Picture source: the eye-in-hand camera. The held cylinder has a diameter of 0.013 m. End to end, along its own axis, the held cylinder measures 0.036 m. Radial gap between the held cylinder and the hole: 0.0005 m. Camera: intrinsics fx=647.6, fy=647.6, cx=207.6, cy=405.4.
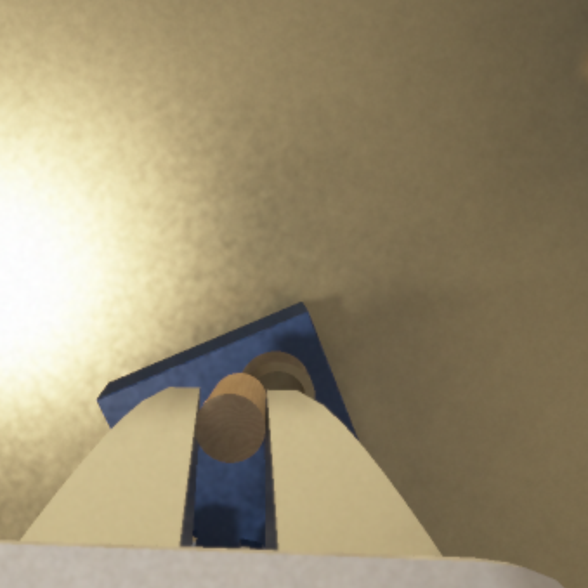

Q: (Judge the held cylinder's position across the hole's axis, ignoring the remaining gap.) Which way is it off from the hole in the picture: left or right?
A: Left
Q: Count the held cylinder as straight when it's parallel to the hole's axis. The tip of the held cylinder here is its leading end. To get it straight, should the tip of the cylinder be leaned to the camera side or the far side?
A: Lean it 8.8° to the camera side.
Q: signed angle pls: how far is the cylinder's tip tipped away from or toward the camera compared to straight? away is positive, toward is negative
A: +8.8°
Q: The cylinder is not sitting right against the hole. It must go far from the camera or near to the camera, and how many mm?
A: Far from the camera, by 2.2 mm.
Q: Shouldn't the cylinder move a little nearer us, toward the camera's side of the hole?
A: No
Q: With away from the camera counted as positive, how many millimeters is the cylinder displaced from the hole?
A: -2.2 mm
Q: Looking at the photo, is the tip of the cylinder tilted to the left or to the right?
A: To the right.
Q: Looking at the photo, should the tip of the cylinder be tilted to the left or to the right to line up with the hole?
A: To the left.
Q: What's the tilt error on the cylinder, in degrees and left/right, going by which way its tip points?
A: 2.0° right
